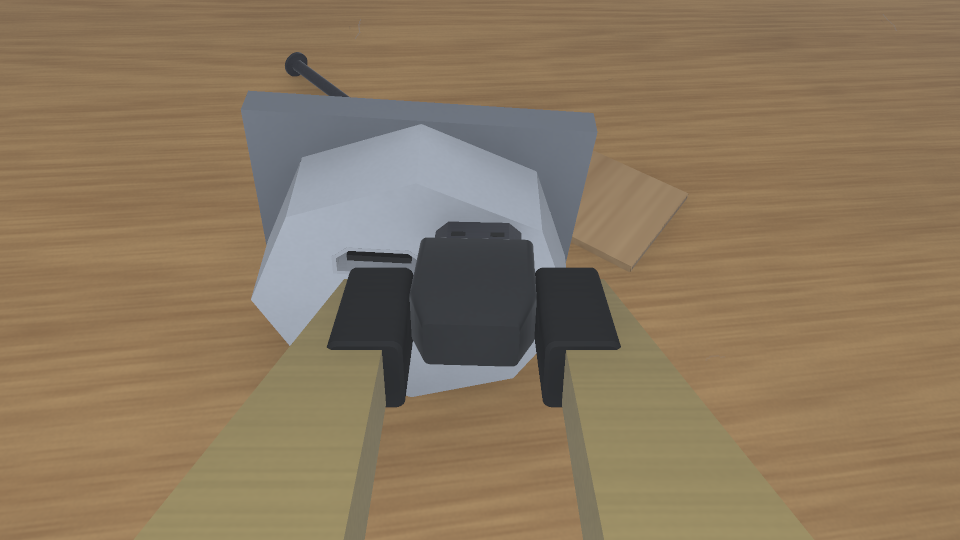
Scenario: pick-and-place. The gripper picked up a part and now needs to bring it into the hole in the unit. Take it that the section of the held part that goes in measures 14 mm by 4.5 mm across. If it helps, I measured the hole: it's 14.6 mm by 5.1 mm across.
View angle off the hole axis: 46.3°

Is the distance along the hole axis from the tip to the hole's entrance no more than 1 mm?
Yes
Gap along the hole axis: 1 mm

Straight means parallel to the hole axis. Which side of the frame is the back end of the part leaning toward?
Left

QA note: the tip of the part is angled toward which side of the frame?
Right

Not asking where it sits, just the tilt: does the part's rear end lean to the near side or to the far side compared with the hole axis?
Near side

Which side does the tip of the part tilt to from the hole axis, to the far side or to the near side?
Far side

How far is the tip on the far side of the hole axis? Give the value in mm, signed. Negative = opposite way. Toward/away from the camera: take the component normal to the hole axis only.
-9

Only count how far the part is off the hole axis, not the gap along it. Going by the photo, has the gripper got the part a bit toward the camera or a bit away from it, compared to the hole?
A bit toward the camera, 9 mm.
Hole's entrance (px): (378, 262)
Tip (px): (478, 233)
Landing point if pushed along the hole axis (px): (478, 230)
